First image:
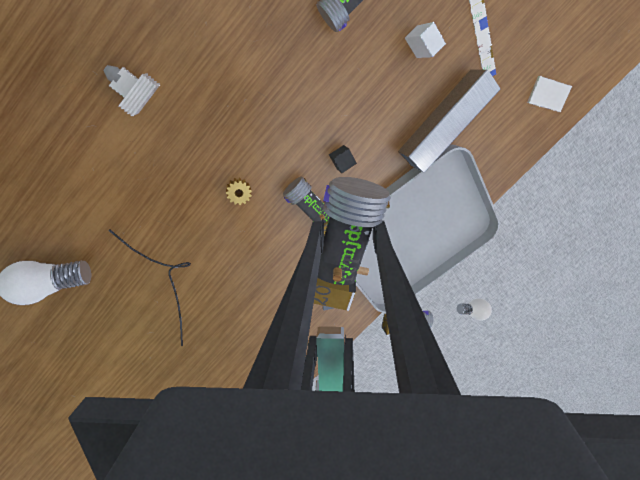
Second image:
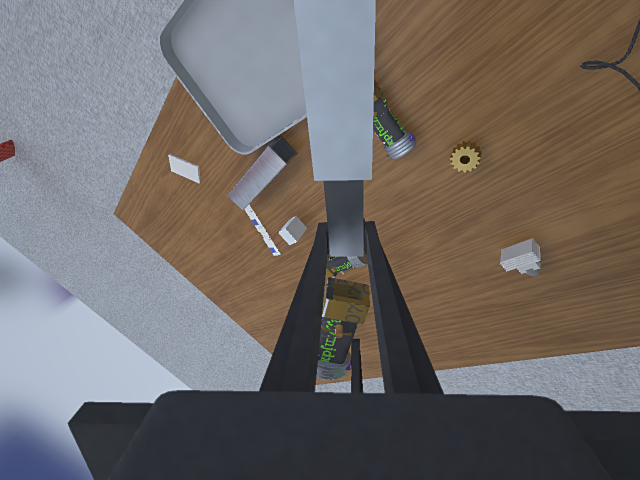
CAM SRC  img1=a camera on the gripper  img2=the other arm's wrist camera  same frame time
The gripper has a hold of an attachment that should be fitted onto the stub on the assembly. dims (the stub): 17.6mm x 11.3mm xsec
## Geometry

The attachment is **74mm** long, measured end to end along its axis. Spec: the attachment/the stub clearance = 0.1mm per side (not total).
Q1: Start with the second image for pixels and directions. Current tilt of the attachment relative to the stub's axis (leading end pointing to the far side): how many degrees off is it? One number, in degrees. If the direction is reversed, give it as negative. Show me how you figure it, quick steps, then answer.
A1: Leading end at (348, 291)
50 mm back along its center line: (331, 345)
If it were straight, that would be at (350, 335)
The difference has a component of 10.9 px to the near side
At about 1.32 px/mm, that's 10.9 / 1.32 = 8.3 mm
Its tail end leans asin(8.3 / 50) = 10° that way, so its leading end points to the far side
=> 10
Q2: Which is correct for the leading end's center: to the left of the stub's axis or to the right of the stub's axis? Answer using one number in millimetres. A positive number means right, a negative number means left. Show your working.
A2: Leading end at (348, 291), stub at (347, 251)
Gap along the axis ≈ 29.6 mm
Pushed straight on, it lands at (346, 257)
Its miss has a component of 0.8 px left
Scale that way ≈ 1.84 px/mm
Offset = 0.8 / 1.84 = 0.4 mm
=> -0.4
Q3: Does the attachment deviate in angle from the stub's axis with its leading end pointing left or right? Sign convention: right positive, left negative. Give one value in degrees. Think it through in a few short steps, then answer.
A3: Leading end at (348, 291)
50 mm back along its center line: (331, 345)
If it were straight, that would be at (350, 335)
The difference has a component of 18.7 px left
At about 1.46 px/mm, that's 18.7 / 1.46 = 12.8 mm
Its tail end leans asin(12.8 / 50) = 15° that way, so its leading end points right
=> 15
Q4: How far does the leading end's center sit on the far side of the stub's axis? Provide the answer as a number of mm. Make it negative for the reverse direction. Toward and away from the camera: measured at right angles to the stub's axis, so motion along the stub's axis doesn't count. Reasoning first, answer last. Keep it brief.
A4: The second image: leading end at (348, 291), stub at (347, 251)
The first image: leading end at (329, 295), stub at (330, 330)
Let g be the gap along the axis, d the offset away from the second image's camera, and s the offset to the right in the second image
s ≈ -0.4 mm
In the second image it looks 23.7 mm out along the axis: 0.7 g - 0.72 d = 23.7
In the first image it looks 20.5 mm out along the axis: 0.78 g + 0.62 d + 0.08 s = 20.5
Solving: g = 29.6 mm, d = -4.1 mm
=> -4.1
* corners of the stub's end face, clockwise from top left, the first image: (320, 326), (340, 326), (340, 334), (319, 333)
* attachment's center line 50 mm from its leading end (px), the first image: (348, 227)
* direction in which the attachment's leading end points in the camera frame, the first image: [-0.20, 0.80, 0.56]
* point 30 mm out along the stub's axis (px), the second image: (348, 285)
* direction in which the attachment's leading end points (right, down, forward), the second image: [0.18, -0.82, -0.54]
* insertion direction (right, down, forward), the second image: [-0.08, -0.73, -0.68]
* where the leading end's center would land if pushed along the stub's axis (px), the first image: (330, 334)
